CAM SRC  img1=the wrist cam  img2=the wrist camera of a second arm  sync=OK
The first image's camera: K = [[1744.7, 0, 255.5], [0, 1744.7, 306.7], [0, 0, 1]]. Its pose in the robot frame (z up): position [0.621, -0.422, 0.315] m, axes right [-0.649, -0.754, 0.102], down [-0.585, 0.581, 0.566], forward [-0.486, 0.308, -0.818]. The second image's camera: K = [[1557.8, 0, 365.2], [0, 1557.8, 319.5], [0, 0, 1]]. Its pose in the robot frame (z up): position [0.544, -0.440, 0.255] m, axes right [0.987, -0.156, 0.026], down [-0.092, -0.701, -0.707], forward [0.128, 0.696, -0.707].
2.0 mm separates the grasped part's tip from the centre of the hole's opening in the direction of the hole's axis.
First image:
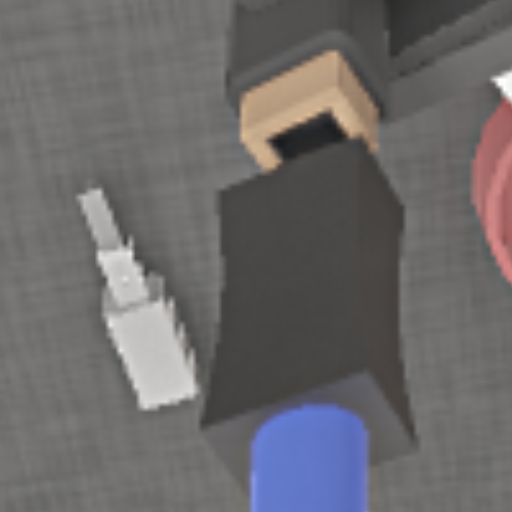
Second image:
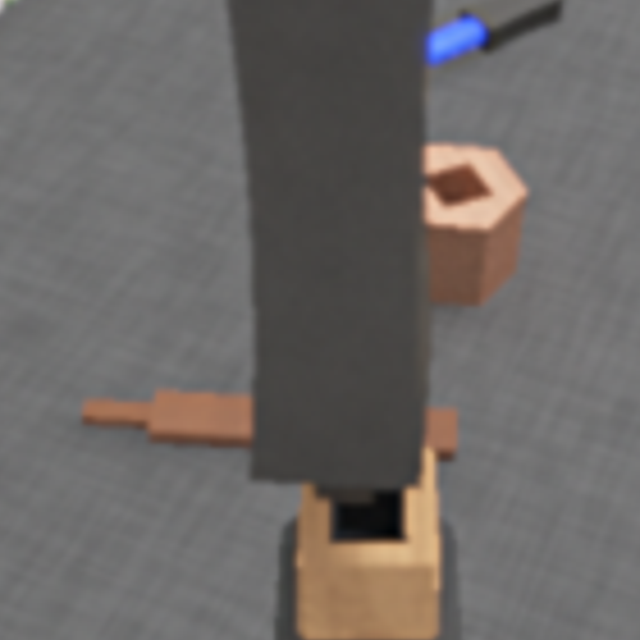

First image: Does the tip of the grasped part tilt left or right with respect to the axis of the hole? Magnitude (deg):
0°
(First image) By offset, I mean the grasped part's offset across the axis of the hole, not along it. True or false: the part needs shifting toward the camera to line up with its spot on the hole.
True
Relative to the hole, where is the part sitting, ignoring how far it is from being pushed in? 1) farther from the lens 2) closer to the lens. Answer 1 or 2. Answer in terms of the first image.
1
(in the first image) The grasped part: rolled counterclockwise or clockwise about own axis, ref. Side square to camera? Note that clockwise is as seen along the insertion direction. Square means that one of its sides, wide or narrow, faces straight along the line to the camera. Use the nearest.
counterclockwise
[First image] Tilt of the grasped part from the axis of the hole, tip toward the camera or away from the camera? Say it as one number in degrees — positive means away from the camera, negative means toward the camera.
0
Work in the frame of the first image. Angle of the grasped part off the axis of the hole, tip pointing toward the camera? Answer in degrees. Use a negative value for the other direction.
0
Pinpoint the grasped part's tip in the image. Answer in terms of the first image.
(311, 166)
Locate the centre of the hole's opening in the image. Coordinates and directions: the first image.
(309, 141)
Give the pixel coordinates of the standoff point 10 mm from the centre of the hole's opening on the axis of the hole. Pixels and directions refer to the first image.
(309, 213)
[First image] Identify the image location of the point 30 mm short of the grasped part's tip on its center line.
(309, 417)
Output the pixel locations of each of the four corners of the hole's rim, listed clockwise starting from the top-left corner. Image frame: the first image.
(268, 140), (328, 111), (349, 142), (290, 171)
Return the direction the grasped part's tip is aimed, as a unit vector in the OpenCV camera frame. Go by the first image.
[0.03, -0.66, 0.75]
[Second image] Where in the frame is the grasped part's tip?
(347, 471)
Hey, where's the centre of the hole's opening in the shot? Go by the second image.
(368, 503)
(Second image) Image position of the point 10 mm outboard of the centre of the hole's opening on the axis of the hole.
(368, 359)
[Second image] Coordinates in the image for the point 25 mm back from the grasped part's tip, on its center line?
(343, 53)
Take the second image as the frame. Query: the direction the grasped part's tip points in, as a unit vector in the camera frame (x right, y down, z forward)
[0.00, 0.82, 0.58]
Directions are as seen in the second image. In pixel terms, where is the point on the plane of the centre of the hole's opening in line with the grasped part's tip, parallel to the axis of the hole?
(347, 498)
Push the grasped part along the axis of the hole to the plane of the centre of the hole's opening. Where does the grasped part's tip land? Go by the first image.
(311, 153)
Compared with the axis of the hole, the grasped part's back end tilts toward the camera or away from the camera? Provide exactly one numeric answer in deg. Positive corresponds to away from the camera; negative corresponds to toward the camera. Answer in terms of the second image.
+1
